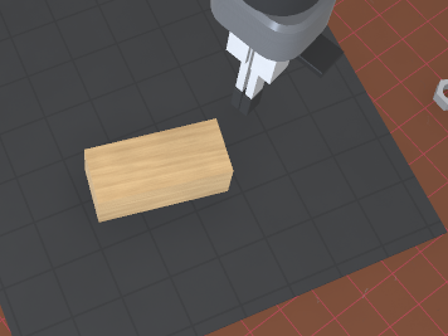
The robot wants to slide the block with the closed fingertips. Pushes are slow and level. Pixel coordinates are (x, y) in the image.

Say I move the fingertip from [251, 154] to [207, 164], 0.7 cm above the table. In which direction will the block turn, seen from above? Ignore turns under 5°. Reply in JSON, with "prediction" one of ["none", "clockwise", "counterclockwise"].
{"prediction": "none"}
